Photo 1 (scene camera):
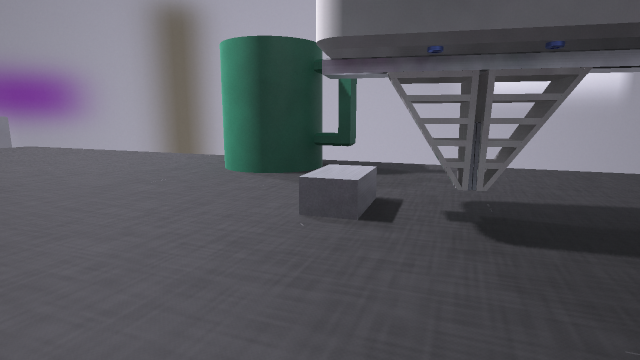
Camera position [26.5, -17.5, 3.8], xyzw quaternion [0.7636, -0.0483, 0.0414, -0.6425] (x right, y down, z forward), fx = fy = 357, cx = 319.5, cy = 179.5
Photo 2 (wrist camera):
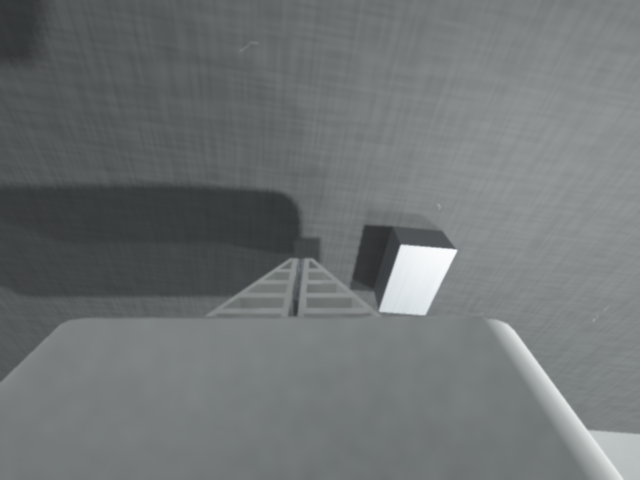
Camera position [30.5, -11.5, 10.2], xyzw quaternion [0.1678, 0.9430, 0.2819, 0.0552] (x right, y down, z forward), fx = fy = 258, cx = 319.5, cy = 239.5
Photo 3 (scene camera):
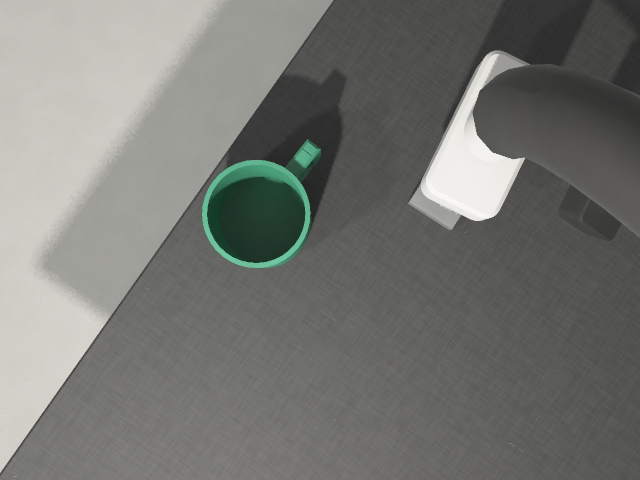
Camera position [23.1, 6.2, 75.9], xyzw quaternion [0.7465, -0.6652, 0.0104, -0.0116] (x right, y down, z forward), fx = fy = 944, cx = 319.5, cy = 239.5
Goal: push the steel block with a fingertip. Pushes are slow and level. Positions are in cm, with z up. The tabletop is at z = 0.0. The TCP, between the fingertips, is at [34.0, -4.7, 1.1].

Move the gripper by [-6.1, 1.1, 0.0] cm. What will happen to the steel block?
It slides, and turns clockwise by about 55° (seen from above).

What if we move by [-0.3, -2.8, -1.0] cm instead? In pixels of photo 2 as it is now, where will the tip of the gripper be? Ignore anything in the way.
[284, 203]

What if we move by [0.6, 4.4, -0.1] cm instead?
[322, 329]

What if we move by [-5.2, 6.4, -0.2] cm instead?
[435, 325]
